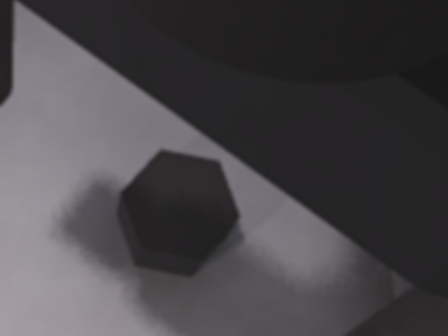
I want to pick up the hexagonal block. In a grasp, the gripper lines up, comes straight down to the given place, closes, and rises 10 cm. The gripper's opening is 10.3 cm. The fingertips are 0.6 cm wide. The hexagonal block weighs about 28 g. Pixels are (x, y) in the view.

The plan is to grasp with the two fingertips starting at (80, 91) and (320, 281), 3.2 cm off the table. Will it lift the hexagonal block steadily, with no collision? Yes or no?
No
